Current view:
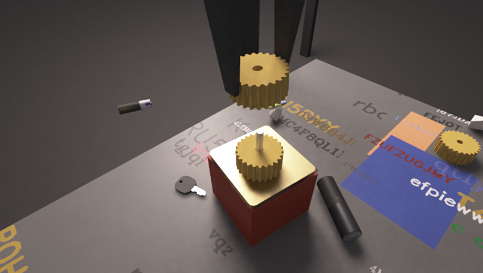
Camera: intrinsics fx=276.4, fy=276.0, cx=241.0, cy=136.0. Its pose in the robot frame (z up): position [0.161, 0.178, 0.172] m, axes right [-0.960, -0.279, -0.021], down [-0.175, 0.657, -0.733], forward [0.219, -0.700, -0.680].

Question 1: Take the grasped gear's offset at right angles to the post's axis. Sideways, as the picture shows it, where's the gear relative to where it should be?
Too far left
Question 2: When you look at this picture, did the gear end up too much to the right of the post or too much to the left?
left
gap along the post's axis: 43 mm
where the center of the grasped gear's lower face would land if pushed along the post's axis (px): (257, 133)
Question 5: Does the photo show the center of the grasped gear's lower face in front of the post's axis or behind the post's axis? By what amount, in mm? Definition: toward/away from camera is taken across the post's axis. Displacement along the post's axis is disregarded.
2 mm in front
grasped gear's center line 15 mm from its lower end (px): (257, 74)
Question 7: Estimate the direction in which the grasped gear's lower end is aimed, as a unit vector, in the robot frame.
[-0.04, -0.05, -1.00]
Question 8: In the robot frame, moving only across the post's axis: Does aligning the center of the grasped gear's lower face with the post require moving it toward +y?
no
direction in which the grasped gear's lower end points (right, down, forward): [0.07, 0.71, 0.71]
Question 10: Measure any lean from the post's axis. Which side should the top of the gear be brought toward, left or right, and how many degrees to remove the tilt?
Right, 3°
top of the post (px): (260, 131)
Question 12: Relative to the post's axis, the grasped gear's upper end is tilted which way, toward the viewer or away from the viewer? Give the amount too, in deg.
2° toward
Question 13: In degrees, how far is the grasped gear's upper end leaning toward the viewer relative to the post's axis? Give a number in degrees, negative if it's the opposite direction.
2
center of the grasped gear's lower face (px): (258, 91)
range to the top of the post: 24.2 cm
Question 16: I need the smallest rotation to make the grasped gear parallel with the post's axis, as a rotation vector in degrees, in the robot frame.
[3, -2, 0]
